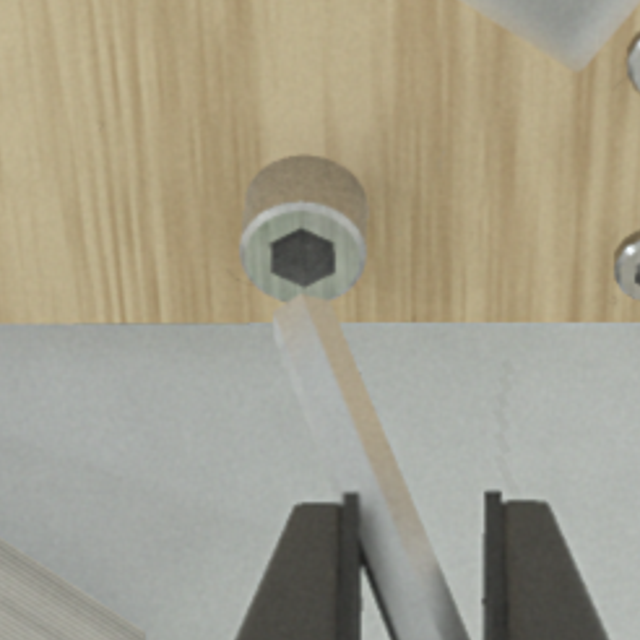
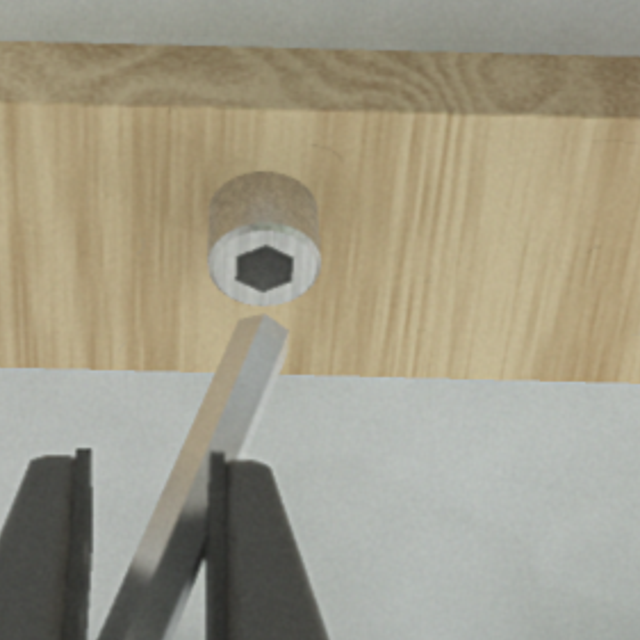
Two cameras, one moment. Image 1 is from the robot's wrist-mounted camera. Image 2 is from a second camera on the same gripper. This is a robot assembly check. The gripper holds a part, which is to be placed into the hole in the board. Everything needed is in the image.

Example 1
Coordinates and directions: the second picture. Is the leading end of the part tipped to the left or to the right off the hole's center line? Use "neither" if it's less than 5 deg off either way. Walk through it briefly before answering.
Leading end at (264, 334)
20 mm back along its center line: (177, 537)
If it were straight, that would be at (270, 568)
The difference has a component of 91.7 px to the left
At about 16.36 px/mm, that's 91.7 / 16.36 = 5.6 mm
Its tail end leans asin(5.6 / 20) = 16° that way, so its leading end points to the right
Final answer: right
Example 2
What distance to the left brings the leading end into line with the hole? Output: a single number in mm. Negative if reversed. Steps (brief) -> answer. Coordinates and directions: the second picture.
Leading end at (264, 334), hole at (264, 269)
Gap along the axis ≈ 6.5 mm
Pushed straight in, it lands at (262, 269)
Its miss has a component of 2.3 px to the left
Scale that way ≈ 13.94 px/mm
Offset = 2.3 / 13.94 = 0.2 mm
Final answer: -0.2
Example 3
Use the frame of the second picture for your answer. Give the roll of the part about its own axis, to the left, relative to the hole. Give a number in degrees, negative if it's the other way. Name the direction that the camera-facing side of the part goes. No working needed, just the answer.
0
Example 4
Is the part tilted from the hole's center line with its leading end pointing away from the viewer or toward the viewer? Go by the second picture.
away
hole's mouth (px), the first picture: (302, 257)
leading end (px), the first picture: (301, 316)
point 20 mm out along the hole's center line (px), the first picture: (288, 457)
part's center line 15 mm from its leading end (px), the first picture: (366, 480)
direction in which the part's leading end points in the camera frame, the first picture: [-0.36, -0.64, 0.68]
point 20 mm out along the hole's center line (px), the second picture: (271, 485)
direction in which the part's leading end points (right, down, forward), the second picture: [0.30, -0.54, 0.79]
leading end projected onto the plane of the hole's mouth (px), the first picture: (305, 256)
